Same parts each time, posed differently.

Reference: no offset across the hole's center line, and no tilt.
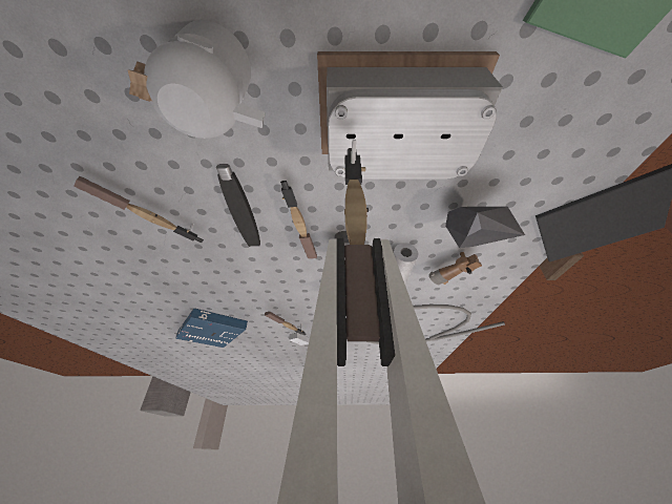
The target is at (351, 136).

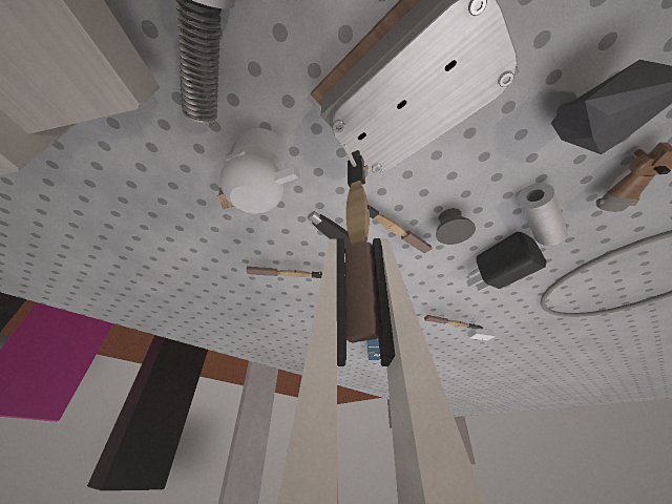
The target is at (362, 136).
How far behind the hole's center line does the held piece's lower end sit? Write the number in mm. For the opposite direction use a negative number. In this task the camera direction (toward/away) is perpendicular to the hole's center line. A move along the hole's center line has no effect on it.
-0.7
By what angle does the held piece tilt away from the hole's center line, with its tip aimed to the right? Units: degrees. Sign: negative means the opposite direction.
0
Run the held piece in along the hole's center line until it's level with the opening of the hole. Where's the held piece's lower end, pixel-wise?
(354, 135)
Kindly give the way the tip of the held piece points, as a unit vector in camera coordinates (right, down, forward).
[0.03, -0.78, 0.62]

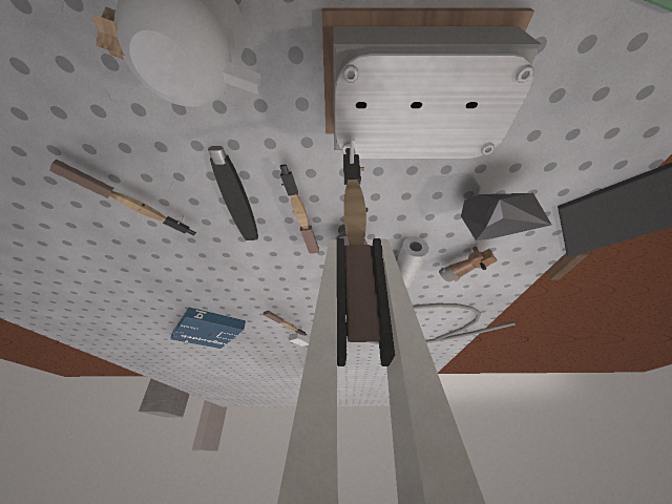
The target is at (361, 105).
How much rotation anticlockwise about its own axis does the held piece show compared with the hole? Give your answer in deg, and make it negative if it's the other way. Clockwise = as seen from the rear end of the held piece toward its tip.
0
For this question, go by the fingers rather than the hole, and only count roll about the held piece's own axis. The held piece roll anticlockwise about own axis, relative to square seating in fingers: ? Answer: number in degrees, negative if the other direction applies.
0
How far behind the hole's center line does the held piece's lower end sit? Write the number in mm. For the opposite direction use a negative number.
15.4
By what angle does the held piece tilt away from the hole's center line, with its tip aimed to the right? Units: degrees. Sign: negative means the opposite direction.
-1
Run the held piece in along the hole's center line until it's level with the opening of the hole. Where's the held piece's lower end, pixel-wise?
(350, 144)
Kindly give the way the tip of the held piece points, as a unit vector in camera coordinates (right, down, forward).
[-0.01, -0.80, 0.60]

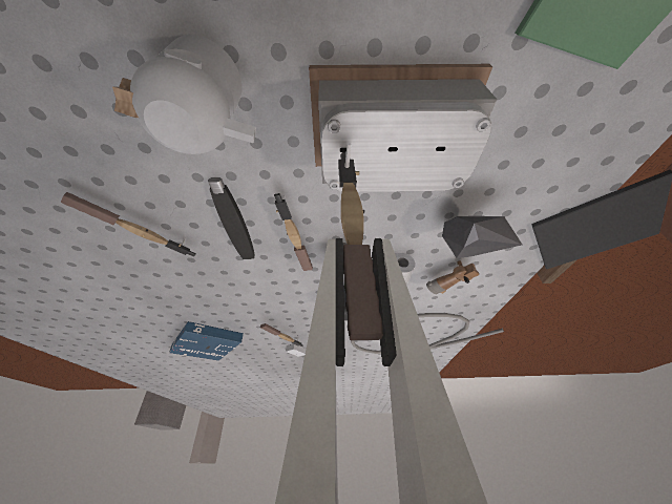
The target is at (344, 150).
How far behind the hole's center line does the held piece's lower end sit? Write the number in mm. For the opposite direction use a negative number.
0.1
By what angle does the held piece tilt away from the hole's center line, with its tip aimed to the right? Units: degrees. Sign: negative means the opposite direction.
-1
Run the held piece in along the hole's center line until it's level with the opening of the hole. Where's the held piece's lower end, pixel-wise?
(344, 150)
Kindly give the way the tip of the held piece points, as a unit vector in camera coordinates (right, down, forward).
[-0.04, -0.77, 0.63]

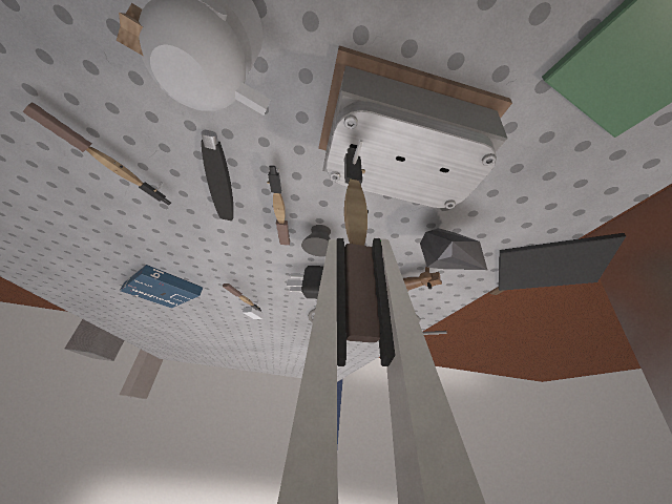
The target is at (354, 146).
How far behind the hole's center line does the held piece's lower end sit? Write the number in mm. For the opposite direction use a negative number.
-0.7
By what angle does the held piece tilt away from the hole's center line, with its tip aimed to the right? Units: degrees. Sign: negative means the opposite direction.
-6
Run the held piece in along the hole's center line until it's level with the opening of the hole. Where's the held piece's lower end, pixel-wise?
(352, 145)
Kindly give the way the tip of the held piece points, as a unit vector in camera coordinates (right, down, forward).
[0.00, -0.80, 0.60]

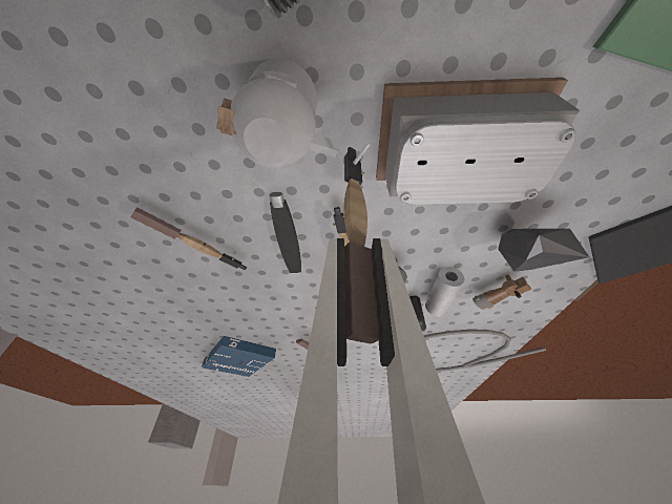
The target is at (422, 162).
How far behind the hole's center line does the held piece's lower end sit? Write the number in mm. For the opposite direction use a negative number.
-16.4
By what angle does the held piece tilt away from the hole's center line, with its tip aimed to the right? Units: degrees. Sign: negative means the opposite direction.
1
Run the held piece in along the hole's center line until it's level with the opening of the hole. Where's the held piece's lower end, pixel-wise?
(351, 148)
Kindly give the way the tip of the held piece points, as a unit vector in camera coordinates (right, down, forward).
[0.00, -0.80, 0.60]
